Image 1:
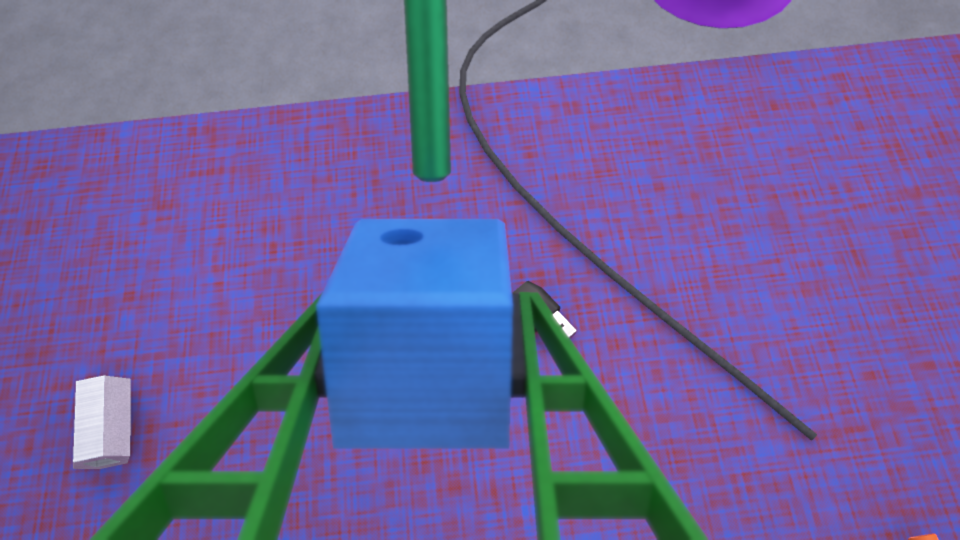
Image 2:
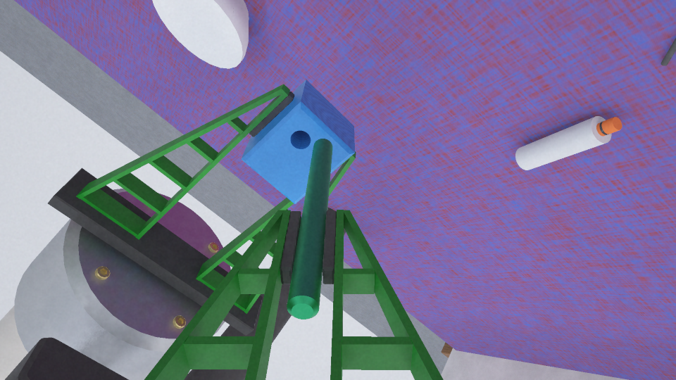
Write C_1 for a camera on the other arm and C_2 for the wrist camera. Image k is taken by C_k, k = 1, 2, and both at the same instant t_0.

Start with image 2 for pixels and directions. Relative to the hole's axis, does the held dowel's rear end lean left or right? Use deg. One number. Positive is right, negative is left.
-1

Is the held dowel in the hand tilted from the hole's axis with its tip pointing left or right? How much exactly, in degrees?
1° right

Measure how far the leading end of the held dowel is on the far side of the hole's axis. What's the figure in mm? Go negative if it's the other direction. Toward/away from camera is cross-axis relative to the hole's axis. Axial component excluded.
-2.4

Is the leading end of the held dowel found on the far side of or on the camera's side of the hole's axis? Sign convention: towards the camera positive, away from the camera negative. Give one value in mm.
2.4

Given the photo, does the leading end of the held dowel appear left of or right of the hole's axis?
Right

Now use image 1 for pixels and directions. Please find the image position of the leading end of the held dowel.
(432, 178)

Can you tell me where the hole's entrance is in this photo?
(401, 236)

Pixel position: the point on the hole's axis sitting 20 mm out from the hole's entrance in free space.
(394, 93)

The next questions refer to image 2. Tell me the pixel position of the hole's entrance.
(300, 140)

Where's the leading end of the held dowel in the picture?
(323, 146)

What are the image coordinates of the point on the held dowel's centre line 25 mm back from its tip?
(317, 190)

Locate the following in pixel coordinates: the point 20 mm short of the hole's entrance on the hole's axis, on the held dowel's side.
(294, 171)

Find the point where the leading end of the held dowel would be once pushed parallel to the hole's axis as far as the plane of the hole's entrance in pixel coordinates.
(324, 136)

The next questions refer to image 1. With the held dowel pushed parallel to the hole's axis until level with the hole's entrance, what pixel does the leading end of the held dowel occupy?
(433, 221)
